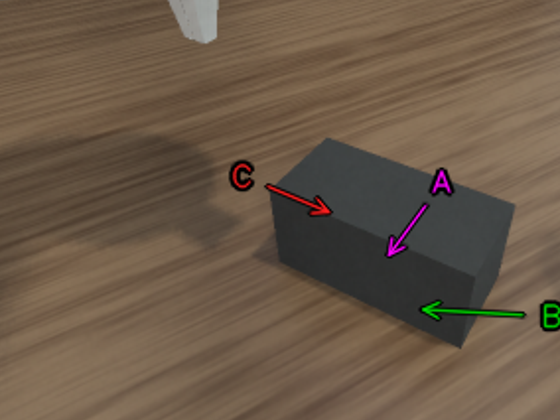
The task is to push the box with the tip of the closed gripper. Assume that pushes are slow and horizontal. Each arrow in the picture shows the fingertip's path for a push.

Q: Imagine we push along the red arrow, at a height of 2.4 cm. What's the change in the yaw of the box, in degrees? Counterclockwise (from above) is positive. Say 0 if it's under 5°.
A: 0
